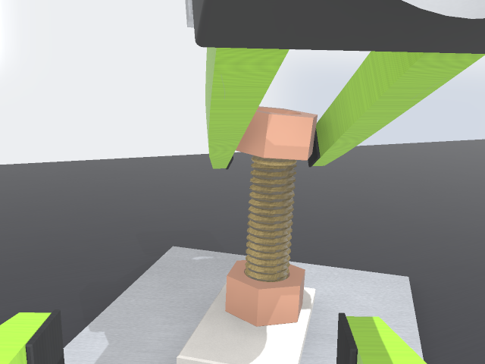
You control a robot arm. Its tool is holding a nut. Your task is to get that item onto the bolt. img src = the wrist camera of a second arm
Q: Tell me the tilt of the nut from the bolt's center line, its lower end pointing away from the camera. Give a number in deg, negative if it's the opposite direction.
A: -1
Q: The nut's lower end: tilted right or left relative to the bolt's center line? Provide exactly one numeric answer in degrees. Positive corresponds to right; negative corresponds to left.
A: -4
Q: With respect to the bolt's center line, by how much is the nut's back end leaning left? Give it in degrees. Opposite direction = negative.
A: -4
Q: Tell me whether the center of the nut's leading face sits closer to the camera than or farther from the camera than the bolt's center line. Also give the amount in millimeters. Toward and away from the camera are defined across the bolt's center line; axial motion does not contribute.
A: Can't tell exactly from this view: somewhere between 6.0 mm closer and 6.0 mm farther. A closer look or another angle would help.
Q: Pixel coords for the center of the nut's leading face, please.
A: (271, 151)
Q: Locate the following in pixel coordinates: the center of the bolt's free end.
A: (274, 157)
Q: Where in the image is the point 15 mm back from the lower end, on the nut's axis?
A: (275, 121)
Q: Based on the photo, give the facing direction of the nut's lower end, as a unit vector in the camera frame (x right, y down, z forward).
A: [-0.11, 0.97, 0.22]
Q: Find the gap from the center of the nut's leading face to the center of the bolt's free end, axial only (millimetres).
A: 3.5
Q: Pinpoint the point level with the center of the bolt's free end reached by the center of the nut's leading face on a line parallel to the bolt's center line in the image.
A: (271, 158)
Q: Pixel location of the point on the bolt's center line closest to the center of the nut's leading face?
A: (274, 151)
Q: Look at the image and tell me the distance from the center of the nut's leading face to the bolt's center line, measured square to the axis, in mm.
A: 2.4
